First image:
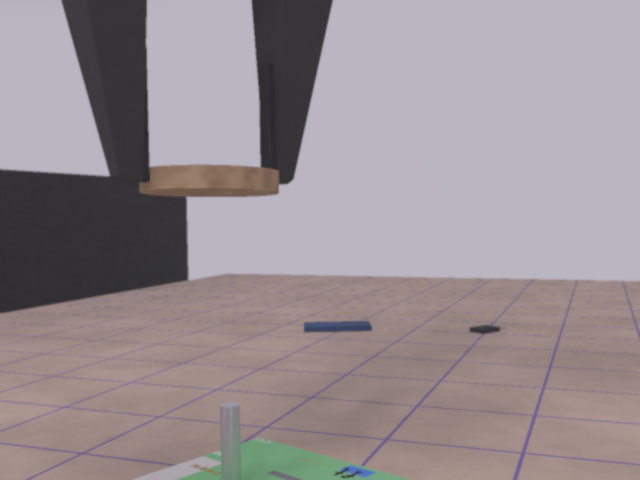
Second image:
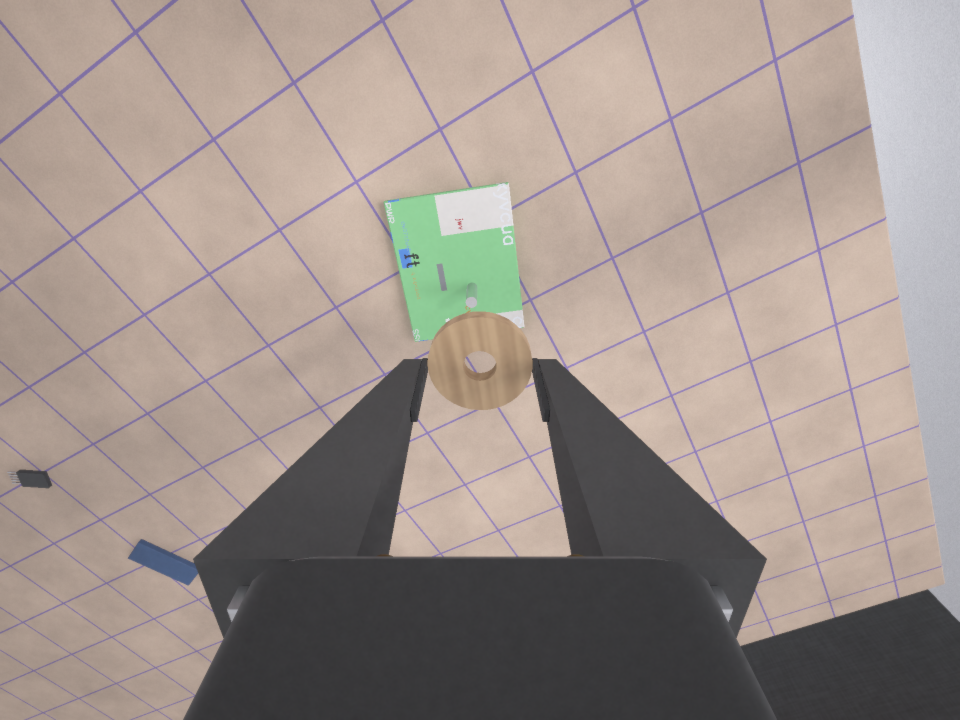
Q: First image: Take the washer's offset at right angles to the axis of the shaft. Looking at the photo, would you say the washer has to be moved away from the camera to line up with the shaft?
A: Yes
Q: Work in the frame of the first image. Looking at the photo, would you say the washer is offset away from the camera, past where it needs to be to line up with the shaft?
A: No
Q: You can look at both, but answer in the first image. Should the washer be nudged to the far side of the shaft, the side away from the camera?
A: Yes
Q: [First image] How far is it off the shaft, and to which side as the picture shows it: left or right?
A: 5 mm to the left
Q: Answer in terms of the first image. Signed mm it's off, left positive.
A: 5 mm
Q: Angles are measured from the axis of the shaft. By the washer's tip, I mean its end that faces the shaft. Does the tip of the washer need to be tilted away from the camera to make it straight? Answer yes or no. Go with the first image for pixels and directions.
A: yes
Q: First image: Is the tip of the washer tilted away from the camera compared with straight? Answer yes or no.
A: no
